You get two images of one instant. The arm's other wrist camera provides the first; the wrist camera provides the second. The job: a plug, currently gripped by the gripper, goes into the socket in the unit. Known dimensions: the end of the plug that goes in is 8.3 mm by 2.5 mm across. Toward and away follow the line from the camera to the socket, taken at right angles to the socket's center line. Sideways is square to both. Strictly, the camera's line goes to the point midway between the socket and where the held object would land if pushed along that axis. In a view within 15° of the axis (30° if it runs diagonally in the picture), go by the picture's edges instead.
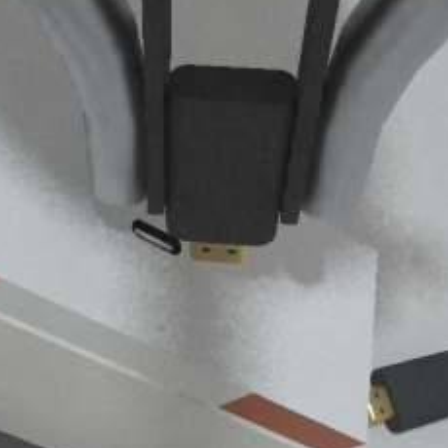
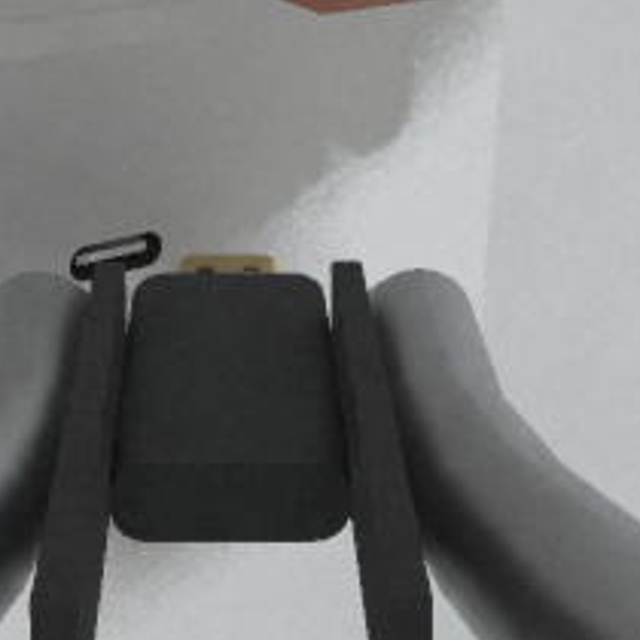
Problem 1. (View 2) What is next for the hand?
Tilt the plug's back end 19.5° up in the image and 30.6° away from the camera, pivoting on its tip. Twist it 2.7° clockwise, as seen from its back end. Shift the plug 3.9 mm down in the image and 7.2 mm toward the camera. Then push it straight in.
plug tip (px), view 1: [218, 255]
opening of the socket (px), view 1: [156, 237]
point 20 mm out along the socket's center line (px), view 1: [245, 180]
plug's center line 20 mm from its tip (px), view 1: [225, 172]
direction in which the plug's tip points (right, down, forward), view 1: [0.06, 0.51, 0.86]
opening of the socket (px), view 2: [116, 256]
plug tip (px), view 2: [228, 268]
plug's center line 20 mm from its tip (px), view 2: [229, 377]
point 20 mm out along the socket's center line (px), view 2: [265, 352]
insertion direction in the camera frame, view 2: [-0.57, -0.17, 0.80]
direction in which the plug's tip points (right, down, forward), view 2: [0.01, -0.16, 0.99]
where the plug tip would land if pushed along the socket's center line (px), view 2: [198, 250]
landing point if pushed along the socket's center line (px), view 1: [200, 266]
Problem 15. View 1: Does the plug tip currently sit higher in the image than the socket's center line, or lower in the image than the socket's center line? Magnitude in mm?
6.9 mm lower
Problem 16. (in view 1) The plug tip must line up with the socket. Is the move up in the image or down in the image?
up
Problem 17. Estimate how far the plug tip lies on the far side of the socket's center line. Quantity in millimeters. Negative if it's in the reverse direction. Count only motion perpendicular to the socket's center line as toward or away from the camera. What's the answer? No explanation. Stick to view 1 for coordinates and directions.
4.4
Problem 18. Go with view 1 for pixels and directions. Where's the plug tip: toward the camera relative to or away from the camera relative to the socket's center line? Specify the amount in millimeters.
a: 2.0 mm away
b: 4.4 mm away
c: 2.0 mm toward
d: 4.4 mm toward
b
